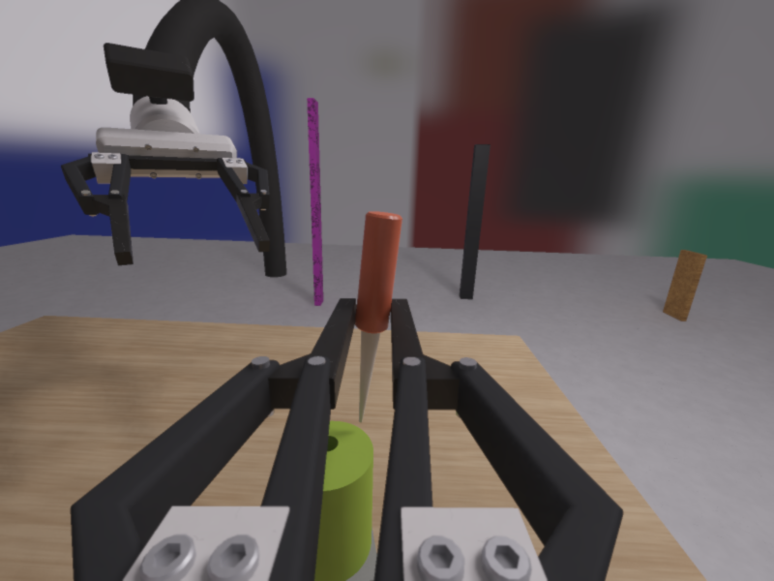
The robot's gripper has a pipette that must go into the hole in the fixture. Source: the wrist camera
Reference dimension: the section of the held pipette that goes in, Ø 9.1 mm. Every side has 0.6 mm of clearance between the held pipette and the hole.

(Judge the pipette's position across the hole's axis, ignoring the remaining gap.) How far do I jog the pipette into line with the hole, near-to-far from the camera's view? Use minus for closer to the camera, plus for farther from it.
-6.4 mm
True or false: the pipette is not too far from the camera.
False
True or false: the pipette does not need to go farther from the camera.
True
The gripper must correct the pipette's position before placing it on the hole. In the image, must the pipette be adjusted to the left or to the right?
To the left
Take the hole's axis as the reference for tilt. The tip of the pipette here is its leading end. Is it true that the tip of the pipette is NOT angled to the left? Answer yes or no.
no
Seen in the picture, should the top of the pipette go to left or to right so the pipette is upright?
left
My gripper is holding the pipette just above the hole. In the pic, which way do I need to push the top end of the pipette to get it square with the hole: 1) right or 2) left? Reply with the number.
2
